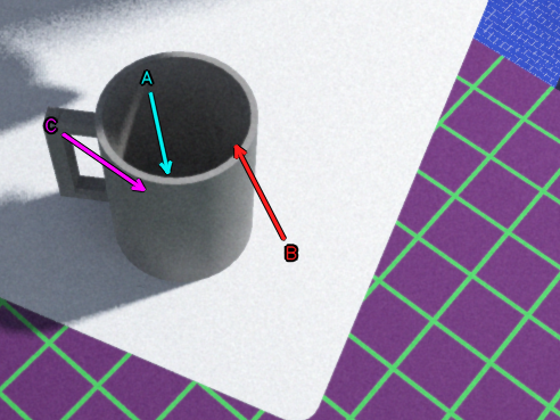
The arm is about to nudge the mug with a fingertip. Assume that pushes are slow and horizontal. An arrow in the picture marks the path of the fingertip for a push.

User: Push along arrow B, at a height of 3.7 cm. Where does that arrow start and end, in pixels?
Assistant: From [283, 238] to [236, 146]

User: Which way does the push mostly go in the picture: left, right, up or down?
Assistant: up

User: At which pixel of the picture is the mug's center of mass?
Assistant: [169, 177]

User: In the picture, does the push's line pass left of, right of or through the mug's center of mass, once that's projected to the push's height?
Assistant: Right of it

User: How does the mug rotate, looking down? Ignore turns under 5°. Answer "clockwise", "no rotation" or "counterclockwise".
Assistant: counterclockwise
